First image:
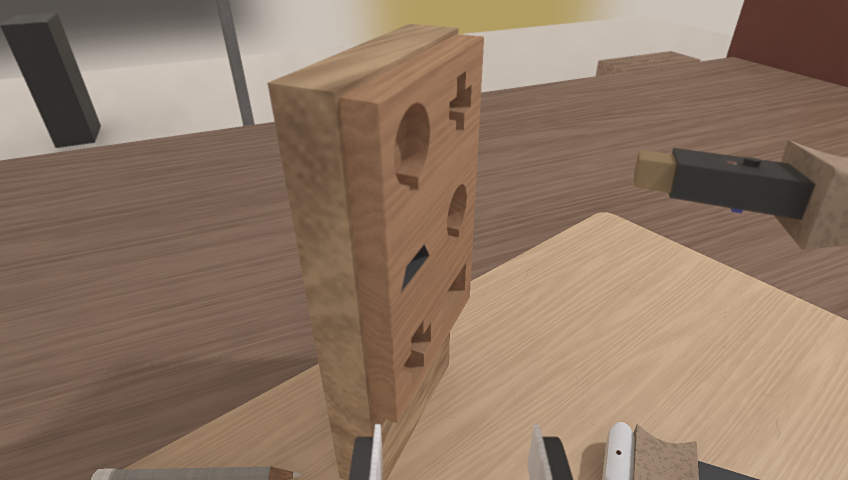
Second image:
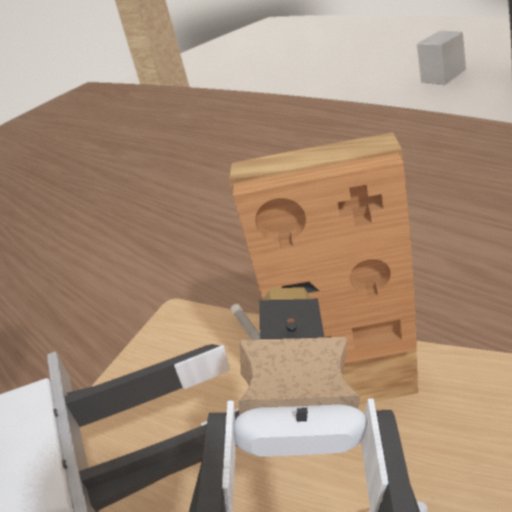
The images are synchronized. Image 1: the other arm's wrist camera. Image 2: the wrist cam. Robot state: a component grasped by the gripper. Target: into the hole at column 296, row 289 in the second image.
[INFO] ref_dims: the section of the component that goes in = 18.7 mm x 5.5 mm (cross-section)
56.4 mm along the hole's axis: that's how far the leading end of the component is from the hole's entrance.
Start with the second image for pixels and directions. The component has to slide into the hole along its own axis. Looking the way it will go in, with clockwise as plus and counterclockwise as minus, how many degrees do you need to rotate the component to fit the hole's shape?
-12°

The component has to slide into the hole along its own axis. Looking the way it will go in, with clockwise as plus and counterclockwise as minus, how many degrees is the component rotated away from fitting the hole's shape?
+12°

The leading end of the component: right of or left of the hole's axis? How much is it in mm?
4.2 mm left

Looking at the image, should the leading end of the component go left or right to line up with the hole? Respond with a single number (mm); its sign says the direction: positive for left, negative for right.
-4.2

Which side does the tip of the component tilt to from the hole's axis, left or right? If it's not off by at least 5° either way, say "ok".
ok

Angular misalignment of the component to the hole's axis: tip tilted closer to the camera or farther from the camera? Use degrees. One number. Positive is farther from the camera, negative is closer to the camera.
0

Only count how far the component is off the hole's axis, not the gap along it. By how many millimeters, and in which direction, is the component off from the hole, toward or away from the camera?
43.8 mm toward the camera
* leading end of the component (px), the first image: [636, 165]
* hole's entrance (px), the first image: [415, 264]
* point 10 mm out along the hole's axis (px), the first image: [444, 272]
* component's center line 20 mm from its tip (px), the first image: [734, 180]
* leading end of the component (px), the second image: [287, 293]
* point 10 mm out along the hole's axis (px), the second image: [297, 302]
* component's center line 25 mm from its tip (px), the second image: [291, 343]
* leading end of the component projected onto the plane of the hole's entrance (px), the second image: [283, 212]
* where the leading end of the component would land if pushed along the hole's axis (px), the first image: [415, 130]

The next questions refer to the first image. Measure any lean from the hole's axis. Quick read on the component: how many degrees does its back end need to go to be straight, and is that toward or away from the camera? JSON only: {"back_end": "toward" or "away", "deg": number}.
{"back_end": "toward", "deg": 2}

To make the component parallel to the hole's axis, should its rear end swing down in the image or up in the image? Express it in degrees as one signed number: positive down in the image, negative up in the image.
1
